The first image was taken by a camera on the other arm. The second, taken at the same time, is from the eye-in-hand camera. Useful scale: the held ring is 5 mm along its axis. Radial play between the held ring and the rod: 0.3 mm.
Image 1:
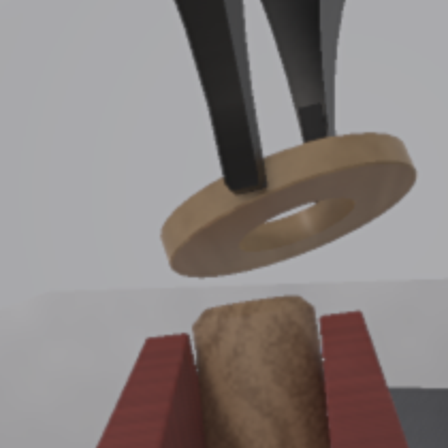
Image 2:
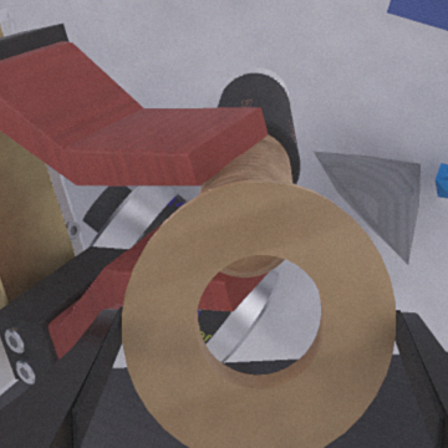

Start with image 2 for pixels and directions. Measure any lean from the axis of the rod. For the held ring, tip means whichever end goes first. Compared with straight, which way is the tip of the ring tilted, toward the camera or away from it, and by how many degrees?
Away from the camera, 14°
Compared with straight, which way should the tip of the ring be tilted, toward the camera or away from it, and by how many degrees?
Toward the camera, 14°
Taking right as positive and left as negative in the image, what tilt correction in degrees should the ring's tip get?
3°
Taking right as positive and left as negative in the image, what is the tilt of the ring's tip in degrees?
-3°
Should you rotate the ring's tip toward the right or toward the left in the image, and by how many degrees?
Toward the right, 3°
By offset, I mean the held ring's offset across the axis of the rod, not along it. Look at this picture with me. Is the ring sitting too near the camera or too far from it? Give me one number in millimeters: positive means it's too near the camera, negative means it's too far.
-7.6 mm
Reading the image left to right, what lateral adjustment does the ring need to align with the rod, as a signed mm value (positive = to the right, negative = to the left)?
-3.0 mm
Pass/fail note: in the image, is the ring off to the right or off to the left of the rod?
Off to the right
